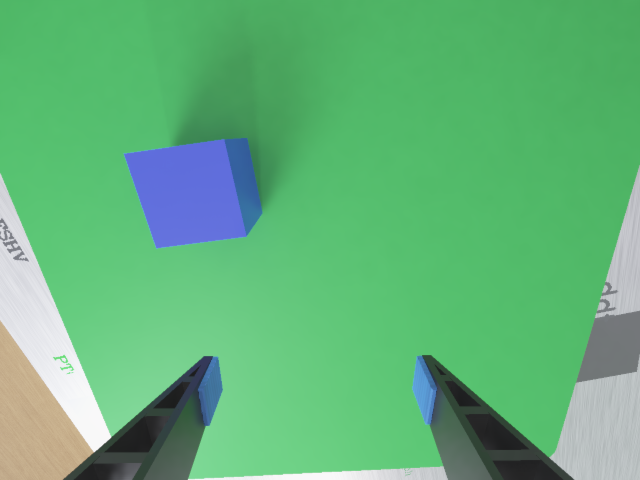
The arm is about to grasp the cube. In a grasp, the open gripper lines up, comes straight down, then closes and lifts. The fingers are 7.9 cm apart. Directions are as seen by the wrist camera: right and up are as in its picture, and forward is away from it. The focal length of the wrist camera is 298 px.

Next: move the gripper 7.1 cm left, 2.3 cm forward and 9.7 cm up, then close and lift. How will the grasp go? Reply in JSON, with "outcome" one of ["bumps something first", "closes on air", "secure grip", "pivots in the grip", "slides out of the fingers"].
{"outcome": "secure grip"}
